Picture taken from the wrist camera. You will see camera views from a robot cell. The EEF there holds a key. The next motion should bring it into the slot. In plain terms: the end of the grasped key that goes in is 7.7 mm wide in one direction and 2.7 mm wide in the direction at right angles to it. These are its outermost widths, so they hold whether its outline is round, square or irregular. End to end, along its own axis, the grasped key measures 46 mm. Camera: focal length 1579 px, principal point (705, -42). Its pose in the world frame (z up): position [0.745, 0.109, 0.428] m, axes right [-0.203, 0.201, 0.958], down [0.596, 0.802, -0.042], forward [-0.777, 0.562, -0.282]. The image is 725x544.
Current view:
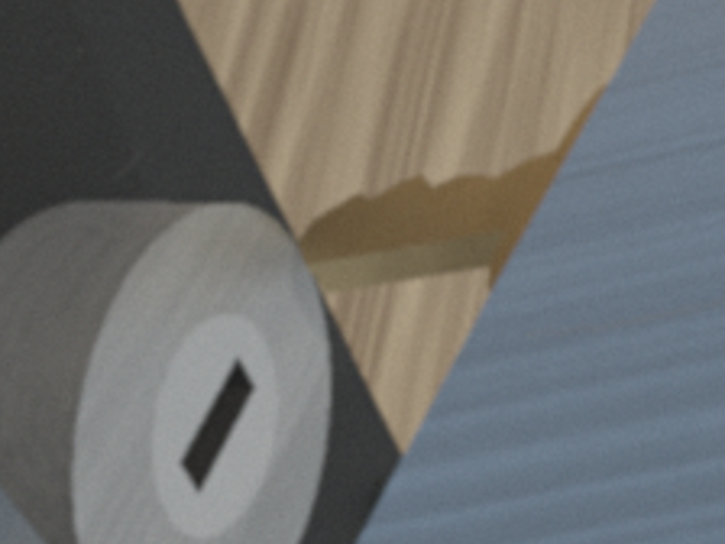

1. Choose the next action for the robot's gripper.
Tilt the key's rear end 7° toward the bottom of the picture and 19° further from the camera, pivoting on its tip. Turn it 2° anticlockwise, as seen from its rear end. Move the key 11.8 mm toward the bottom of the picture and 8.9 mm nearer to the camera. Then slide it straight in.

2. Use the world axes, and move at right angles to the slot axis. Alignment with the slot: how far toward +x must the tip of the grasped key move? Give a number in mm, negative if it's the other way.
14.7

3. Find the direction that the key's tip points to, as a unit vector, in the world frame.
[-0.12, 0.32, -0.94]

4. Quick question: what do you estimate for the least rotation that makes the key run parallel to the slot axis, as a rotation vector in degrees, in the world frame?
[-19, -7, 0]

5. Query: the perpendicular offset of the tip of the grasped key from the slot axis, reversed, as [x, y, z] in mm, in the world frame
[14.7, 0.8, 0.0]
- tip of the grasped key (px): (315, 244)
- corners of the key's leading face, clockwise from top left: (313, 219), (334, 246), (318, 269), (296, 242)
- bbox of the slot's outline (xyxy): [178, 355, 255, 494]
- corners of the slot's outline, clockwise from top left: (237, 355), (255, 387), (198, 494), (178, 462)
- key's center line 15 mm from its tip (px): (471, 215)
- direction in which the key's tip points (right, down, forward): [-0.81, 0.23, 0.54]
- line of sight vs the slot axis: 57°
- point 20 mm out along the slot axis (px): (508, 437)

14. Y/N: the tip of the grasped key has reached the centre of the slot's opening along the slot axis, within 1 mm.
yes
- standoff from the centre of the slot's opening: 0.7 mm
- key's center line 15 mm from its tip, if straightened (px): (512, 246)
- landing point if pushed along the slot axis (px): (306, 244)
